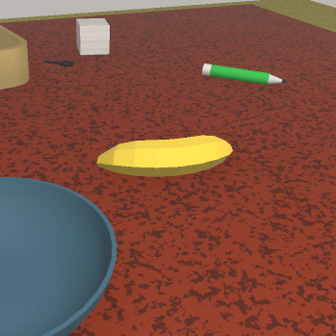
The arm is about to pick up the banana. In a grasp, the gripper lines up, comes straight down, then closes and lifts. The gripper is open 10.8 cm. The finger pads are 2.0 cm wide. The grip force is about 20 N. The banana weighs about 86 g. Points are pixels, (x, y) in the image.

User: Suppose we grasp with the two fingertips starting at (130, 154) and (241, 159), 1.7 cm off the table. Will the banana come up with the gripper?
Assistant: No.
